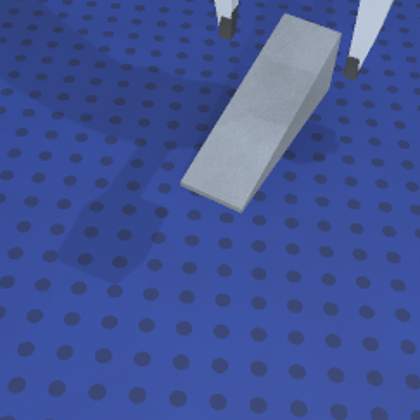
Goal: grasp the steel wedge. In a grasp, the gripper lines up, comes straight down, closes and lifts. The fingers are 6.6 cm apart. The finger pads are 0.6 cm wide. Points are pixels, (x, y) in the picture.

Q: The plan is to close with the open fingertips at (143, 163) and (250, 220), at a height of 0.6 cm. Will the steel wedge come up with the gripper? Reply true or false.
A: false
